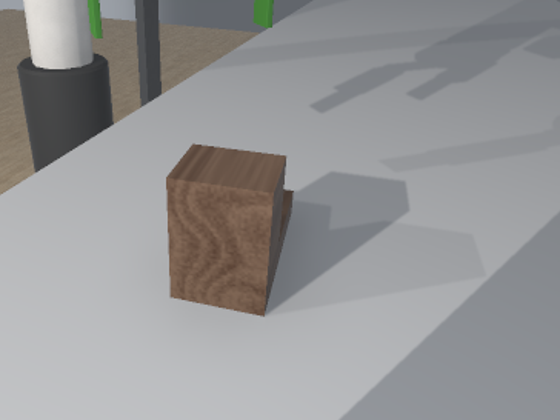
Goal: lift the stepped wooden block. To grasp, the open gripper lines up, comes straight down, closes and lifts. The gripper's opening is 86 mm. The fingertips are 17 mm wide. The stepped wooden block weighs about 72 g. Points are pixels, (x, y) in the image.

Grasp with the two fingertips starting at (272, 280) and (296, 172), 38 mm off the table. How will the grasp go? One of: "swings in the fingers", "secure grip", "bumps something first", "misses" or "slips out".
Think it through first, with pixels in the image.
Way in: clear.
The fingers overlap it by 23 mm from their tips.
Width at the pads: 33 mm
Once gripped, the pads press on it head-on.
Weight: about 72 g
Center of mass: (233, 225), 23 mm horizontally from the middle of where it's gripped
The pads can hold that.
Answer: secure grip
